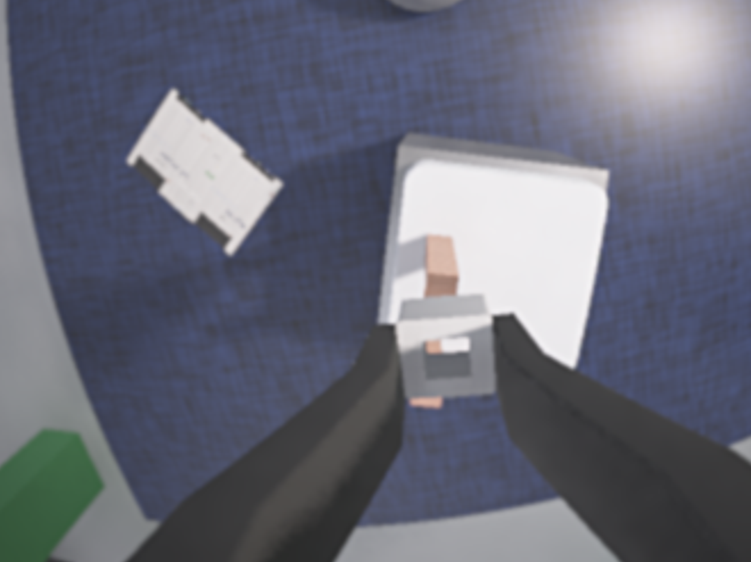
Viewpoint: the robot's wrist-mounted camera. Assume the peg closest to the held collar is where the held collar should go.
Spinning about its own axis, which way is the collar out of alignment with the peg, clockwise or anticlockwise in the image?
It's out anticlockwise.
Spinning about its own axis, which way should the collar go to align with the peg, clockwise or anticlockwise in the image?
It should go clockwise.
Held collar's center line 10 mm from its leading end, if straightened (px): (448, 353)
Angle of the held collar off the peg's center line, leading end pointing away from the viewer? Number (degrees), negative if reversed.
-1.9
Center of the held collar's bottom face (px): (446, 333)
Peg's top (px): (441, 289)
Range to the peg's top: 14.4 cm
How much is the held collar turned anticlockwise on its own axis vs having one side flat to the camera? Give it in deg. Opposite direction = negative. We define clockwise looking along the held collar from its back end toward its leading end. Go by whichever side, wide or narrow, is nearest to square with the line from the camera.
3.6
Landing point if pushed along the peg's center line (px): (443, 292)
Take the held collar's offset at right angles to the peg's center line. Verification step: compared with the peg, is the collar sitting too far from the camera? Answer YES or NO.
YES
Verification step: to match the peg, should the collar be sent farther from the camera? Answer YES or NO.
NO
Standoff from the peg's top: 26.5 mm
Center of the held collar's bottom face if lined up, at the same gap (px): (444, 329)
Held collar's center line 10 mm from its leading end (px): (447, 354)
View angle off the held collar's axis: 26.6°
